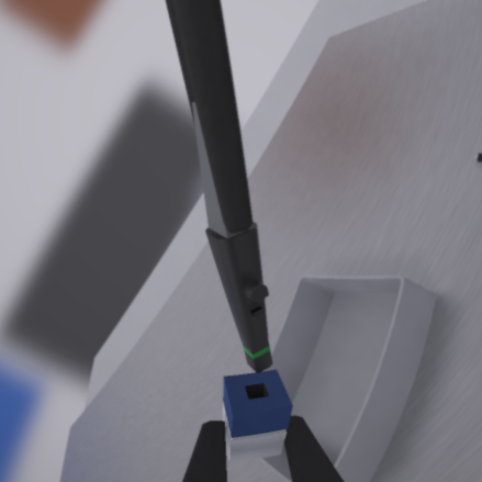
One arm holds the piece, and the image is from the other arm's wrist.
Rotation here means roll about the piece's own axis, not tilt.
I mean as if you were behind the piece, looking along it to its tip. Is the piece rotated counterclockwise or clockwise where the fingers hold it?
counterclockwise
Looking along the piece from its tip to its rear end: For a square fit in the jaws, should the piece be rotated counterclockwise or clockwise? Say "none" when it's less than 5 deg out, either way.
counterclockwise
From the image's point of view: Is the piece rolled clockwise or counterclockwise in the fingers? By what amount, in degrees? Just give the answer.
18 deg counterclockwise
